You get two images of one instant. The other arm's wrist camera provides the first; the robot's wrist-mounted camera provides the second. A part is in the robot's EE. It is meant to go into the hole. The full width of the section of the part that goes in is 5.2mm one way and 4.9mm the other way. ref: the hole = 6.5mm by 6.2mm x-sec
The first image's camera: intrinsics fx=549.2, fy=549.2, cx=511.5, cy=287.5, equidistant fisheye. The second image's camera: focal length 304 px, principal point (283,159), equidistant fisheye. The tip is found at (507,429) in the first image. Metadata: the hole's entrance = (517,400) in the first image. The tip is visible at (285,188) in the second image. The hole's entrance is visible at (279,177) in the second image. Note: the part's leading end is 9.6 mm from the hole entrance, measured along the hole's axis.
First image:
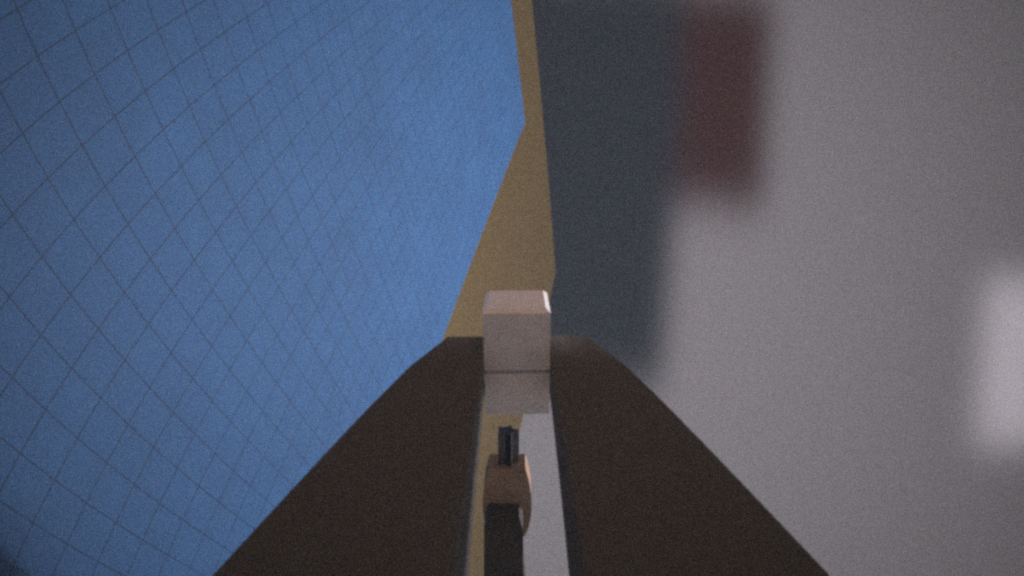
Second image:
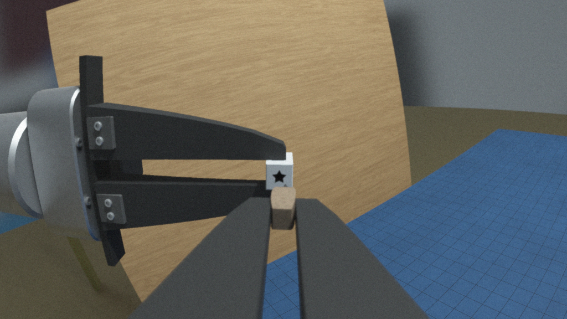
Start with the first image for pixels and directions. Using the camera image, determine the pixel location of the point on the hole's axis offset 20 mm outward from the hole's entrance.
(517,472)
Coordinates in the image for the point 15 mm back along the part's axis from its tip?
(507,481)
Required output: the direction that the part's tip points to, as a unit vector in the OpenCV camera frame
[0.00, -0.97, -0.26]
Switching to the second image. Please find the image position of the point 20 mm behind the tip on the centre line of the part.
(283,207)
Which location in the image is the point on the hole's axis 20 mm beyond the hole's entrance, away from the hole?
(278,192)
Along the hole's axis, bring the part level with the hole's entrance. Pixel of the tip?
(285,182)
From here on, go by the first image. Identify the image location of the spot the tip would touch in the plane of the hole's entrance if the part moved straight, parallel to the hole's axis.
(506,394)
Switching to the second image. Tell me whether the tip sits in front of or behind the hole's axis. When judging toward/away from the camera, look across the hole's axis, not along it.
behind
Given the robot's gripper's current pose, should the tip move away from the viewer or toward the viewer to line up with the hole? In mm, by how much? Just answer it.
2 mm toward
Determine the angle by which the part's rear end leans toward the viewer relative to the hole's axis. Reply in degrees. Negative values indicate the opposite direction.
-1
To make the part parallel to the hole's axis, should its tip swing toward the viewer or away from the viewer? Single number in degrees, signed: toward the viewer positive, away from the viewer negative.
-1
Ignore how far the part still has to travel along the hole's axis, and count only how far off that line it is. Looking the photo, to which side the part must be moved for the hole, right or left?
Left
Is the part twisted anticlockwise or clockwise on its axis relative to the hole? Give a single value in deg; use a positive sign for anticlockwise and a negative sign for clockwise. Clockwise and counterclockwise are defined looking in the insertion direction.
0
